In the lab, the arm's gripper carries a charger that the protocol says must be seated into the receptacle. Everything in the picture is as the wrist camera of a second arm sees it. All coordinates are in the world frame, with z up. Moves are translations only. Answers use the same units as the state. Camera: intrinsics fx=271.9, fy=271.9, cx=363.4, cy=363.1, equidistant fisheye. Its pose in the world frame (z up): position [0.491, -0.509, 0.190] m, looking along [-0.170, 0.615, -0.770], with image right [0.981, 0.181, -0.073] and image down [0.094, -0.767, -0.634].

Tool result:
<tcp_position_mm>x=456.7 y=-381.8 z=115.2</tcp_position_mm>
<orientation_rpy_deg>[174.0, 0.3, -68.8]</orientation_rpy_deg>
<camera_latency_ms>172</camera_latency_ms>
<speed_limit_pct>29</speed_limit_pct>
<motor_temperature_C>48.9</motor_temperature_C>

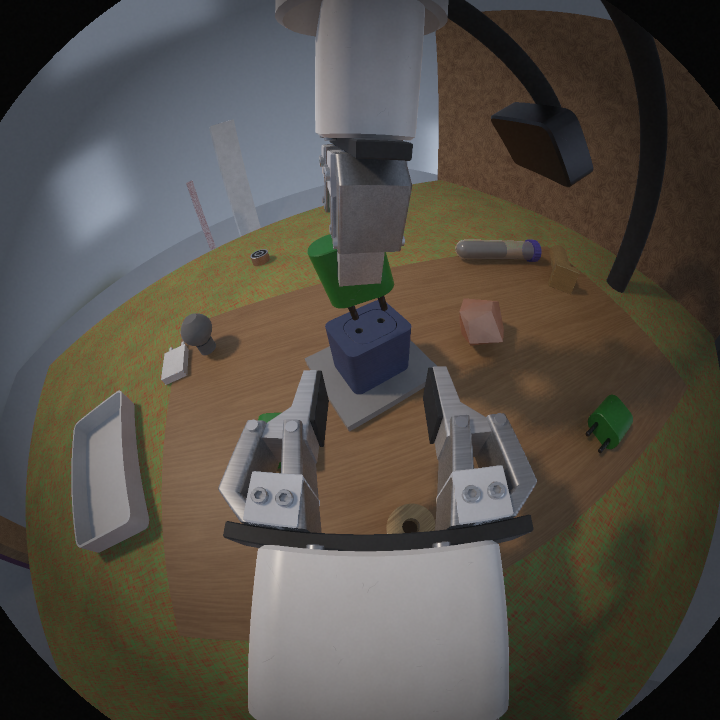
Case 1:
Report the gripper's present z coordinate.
115.2 mm

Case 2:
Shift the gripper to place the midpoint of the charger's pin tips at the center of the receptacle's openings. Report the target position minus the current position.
x=-4.2 y=15.6 z=-24.8

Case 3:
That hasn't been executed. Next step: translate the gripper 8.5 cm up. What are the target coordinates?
x=456.7 y=-381.8 z=200.2
